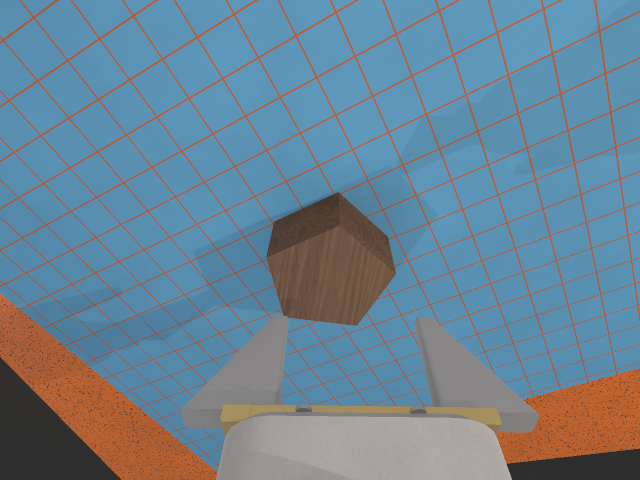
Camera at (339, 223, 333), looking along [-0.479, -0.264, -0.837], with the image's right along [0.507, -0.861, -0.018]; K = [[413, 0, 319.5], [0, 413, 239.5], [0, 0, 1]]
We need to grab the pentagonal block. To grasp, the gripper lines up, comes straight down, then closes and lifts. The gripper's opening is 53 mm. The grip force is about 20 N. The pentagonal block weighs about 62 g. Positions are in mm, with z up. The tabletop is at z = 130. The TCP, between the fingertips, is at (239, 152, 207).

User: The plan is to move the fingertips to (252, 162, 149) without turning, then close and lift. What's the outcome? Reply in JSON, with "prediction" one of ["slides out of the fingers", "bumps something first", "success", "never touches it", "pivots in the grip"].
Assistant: {"prediction": "slides out of the fingers"}

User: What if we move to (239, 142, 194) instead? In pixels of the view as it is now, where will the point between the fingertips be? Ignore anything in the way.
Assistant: (368, 308)

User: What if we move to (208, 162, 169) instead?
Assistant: (299, 299)

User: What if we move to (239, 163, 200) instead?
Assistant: (329, 299)

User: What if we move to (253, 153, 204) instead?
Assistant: (366, 293)

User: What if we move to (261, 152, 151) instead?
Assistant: (369, 215)

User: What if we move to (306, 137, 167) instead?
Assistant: (461, 171)

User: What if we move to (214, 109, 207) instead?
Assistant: (398, 388)

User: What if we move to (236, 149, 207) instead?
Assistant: (353, 328)
